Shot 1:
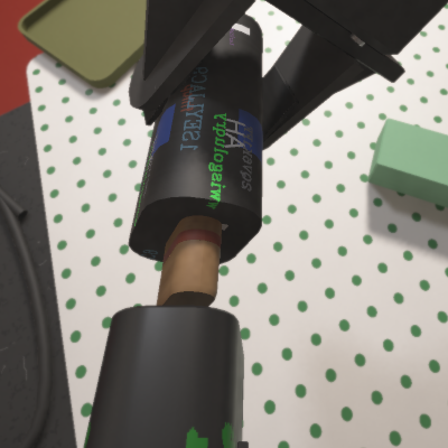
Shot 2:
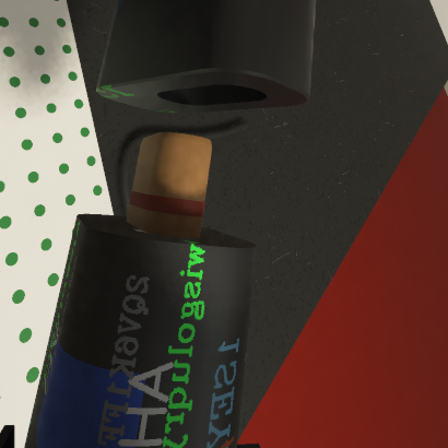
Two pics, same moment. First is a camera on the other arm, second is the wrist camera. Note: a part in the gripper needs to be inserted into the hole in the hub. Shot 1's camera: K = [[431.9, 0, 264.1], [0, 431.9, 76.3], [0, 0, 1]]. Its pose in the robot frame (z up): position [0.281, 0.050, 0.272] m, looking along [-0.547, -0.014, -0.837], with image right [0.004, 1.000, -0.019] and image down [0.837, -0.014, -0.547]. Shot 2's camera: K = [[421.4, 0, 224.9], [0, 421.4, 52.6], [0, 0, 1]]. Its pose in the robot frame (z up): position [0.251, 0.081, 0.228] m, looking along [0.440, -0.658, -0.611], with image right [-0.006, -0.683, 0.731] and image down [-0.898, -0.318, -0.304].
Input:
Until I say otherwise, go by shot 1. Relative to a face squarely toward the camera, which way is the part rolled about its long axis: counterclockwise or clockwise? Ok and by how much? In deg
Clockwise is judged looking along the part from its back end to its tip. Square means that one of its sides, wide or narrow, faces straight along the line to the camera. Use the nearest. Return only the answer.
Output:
counterclockwise, 13 degrees
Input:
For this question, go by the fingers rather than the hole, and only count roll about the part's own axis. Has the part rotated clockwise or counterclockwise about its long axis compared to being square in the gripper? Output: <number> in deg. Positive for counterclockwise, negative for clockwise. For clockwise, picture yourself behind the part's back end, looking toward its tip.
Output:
-21
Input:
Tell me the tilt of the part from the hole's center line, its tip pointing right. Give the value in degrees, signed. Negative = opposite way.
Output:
0
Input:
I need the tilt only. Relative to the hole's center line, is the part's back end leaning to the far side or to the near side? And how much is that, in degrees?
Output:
0 degrees
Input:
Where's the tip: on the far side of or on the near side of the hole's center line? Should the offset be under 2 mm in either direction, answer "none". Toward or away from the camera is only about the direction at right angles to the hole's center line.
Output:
far side
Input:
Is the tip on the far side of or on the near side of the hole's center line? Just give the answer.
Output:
far side
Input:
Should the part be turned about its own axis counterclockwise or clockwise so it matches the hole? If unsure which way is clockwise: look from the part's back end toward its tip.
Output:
clockwise
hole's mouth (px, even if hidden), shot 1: [182, 333]
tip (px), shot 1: [184, 307]
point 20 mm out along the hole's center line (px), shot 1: [194, 229]
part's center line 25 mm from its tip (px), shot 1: [197, 199]
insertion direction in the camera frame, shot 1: [0.00, 0.72, -0.69]
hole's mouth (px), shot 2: [208, 96]
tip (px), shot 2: [174, 139]
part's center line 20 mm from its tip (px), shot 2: [155, 256]
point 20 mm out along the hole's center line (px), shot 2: [190, 218]
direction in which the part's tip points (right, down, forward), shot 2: [0.13, -0.94, 0.32]
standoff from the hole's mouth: 0.007 m
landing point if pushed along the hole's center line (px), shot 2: [181, 102]
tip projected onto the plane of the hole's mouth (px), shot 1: [179, 346]
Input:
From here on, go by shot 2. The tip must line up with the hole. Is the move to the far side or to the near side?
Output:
near side
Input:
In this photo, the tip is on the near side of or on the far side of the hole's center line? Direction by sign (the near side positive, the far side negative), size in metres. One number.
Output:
-0.009
